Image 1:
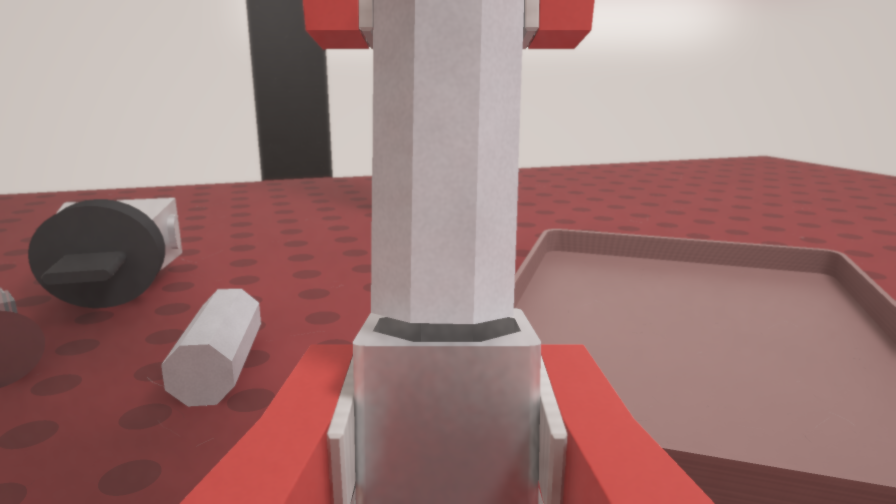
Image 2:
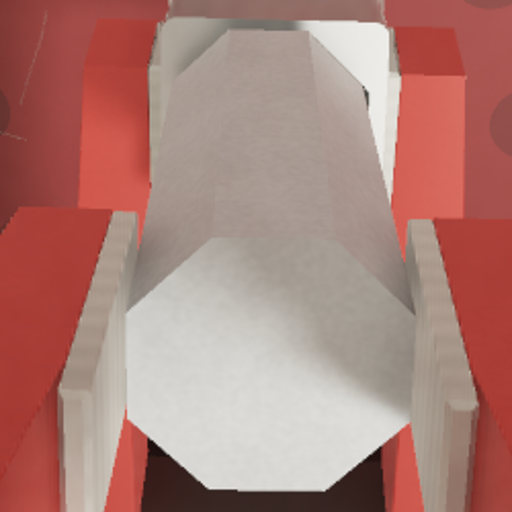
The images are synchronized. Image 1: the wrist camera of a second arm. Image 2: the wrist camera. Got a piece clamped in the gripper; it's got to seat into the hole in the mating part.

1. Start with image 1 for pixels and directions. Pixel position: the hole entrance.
x=447, y=324

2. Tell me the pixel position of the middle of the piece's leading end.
x=442, y=308

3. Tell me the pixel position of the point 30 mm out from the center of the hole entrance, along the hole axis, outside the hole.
x=447, y=147

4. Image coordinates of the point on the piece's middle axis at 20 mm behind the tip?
x=444, y=193

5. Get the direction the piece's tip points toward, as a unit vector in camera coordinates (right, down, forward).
[-0.02, 0.99, 0.11]

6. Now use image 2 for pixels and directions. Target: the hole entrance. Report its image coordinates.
x=272, y=126

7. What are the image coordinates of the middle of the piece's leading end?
x=266, y=120

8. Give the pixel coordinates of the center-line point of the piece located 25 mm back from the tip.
x=267, y=204

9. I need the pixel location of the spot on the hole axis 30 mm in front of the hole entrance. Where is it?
x=269, y=231

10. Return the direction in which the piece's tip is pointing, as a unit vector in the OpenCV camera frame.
[-0.02, -0.30, 0.96]

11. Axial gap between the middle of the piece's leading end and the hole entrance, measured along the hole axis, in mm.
2.4 mm

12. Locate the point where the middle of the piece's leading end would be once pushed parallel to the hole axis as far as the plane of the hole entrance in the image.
x=266, y=113

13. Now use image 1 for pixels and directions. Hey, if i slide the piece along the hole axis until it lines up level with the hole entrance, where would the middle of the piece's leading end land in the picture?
x=442, y=322

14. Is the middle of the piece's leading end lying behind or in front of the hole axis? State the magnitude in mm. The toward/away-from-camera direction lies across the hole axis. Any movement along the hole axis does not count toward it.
behind, 1.8 mm

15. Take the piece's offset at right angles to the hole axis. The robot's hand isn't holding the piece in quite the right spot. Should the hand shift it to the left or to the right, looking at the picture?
It should shift it to the right.

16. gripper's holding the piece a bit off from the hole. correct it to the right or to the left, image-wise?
to the right

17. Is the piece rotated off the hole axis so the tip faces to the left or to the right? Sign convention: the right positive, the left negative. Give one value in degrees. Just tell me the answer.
-1.2

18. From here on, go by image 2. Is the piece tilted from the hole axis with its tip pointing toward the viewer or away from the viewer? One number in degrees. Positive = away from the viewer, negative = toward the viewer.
0.1
